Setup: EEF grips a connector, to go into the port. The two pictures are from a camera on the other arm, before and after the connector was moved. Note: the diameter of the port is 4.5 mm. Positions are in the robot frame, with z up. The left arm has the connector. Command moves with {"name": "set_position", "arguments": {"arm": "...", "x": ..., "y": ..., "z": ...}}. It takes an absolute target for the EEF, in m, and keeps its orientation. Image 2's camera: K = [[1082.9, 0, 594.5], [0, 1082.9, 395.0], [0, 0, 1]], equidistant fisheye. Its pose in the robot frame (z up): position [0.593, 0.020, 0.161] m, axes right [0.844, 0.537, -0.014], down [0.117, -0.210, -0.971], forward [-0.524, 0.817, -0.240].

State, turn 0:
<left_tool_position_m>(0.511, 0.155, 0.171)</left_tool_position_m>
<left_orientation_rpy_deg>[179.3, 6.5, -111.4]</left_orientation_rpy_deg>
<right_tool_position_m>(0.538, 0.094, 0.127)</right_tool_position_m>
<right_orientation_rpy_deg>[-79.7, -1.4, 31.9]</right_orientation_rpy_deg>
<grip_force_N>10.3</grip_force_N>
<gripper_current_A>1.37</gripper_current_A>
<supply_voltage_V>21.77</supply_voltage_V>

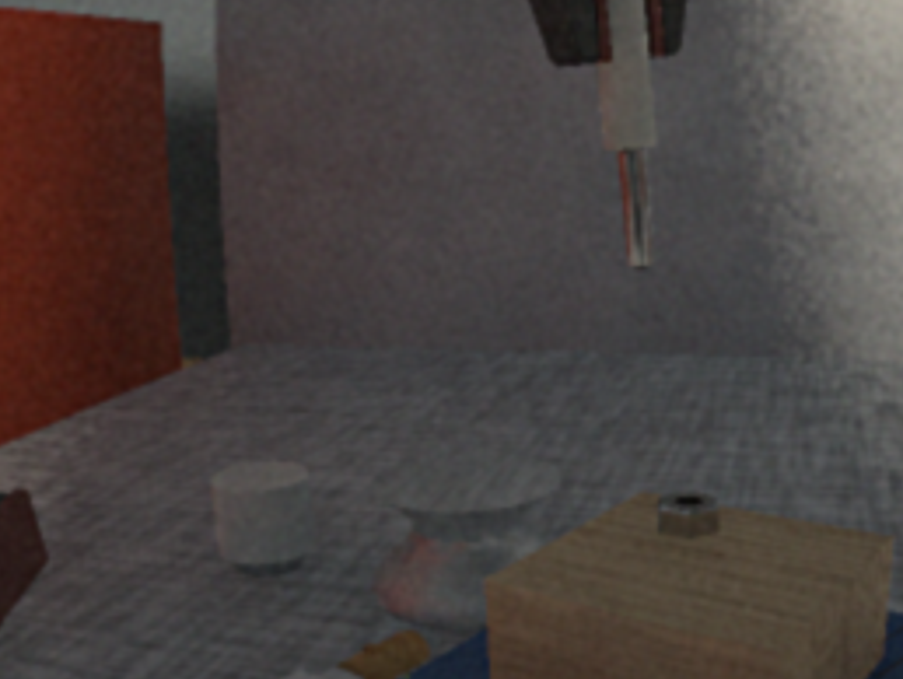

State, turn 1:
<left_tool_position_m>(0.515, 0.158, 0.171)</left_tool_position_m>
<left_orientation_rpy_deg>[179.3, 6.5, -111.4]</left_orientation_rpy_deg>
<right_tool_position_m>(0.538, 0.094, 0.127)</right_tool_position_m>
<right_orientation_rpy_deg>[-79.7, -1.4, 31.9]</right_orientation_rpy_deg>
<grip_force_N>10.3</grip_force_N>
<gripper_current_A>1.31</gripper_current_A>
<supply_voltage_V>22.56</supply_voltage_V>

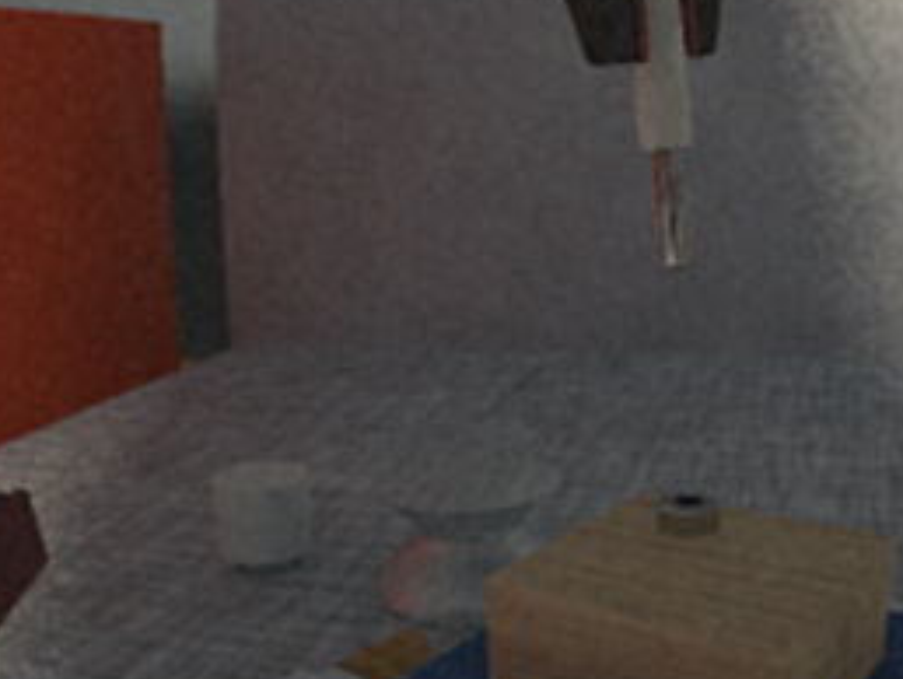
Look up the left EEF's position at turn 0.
(0.511, 0.155, 0.171)
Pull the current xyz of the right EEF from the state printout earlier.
(0.538, 0.094, 0.127)
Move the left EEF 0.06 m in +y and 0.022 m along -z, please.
{"name": "set_position", "arguments": {"arm": "left", "x": 0.515, "y": 0.218, "z": 0.149}}
